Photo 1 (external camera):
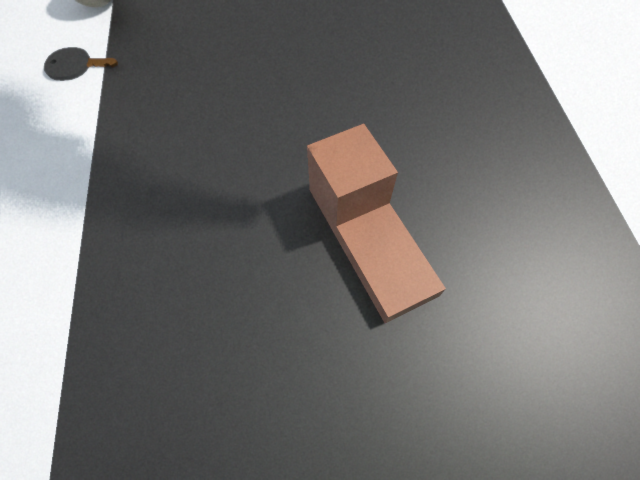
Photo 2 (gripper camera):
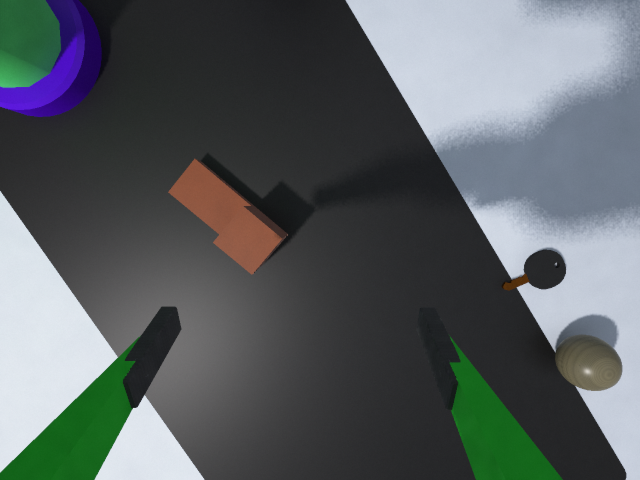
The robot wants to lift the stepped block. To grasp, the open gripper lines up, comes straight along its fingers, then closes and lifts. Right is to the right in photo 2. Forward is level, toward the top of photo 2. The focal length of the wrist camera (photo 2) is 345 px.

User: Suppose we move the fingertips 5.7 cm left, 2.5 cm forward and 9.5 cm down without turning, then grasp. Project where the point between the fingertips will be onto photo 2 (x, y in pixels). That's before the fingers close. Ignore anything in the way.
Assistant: (223, 239)

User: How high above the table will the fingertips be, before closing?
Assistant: 1.4 cm

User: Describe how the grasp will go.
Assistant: It's held firmly, and lifts cleanly.
